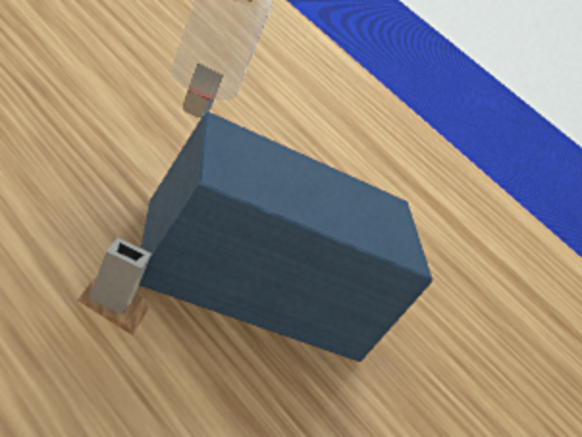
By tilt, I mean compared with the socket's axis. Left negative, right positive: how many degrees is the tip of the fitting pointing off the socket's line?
2°

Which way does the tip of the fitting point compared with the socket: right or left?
Right

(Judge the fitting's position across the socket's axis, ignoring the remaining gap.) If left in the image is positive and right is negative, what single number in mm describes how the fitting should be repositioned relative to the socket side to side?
+1.9 mm
